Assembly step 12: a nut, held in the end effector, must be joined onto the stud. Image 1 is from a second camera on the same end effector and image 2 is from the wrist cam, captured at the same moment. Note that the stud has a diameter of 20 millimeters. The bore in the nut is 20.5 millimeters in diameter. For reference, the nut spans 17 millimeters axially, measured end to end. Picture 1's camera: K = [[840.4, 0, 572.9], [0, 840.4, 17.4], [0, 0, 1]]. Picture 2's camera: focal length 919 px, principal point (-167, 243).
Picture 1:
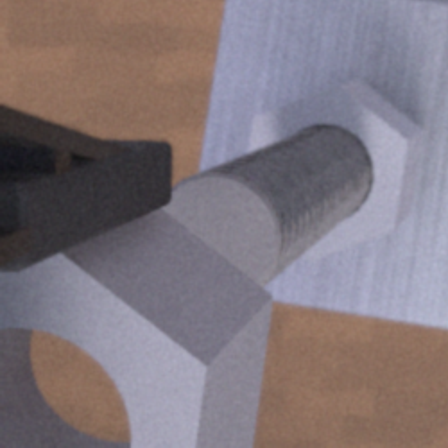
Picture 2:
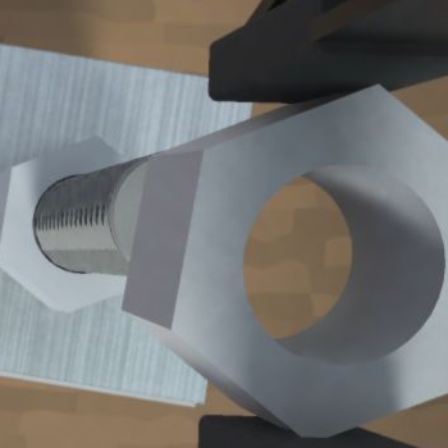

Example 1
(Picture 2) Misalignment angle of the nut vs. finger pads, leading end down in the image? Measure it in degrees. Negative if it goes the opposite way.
-3
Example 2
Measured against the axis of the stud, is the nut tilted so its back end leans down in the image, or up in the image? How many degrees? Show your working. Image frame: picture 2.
Leading end at (266, 254)
10 mm back along its center line: (308, 260)
If it were straight, that would be at (308, 255)
The difference has a component of 5.1 px down in the image
At about 9.2 px/mm, that's 5.1 / 9.2 = 0.6 mm
Its back end leans asin(0.6 / 10) = 3° that way, so its leading end points up in the image
Answer: 3 degrees down
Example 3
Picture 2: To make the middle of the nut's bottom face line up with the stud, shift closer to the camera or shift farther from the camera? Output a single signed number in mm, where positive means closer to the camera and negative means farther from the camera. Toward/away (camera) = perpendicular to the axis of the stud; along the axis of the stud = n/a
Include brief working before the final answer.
Picture 2: leading end at (266, 254), stud at (175, 215)
Picture 1: leading end at (121, 353), stud at (213, 240)
Let g be the gap along the axis, d the offset away from picture 2's camera, and s the offset downward in picture 2
s ≈ 5.7 mm
In picture 2 it looks 9.8 mm out along the axis: 0.34 g + 0.94 d - 0.05 s = 9.8
In picture 1 it looks 13.6 mm out along the axis: 0.45 g - 0.78 d + 0.43 s = 13.6
Solving: g = 26.7 mm, d = 1.1 mm
Answer: 1.1
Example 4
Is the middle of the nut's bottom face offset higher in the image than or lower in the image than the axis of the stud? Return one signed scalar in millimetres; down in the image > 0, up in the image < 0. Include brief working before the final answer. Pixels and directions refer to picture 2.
Leading end at (266, 254), stud at (175, 215)
Gap along the axis ≈ 26.4 mm
Pushed straight on, it lands at (183, 253)
Its miss has a component of 38.3 px down in the image
Scale that way ≈ 6.74 px/mm
Offset = 38.3 / 6.74 = 5.7 mm
Answer: 5.7
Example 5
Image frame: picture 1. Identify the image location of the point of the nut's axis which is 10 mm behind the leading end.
(66, 398)
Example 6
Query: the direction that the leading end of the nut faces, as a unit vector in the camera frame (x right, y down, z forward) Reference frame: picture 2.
[0.01, -0.05, 1.00]
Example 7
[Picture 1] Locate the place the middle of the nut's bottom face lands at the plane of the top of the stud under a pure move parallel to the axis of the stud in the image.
(222, 279)
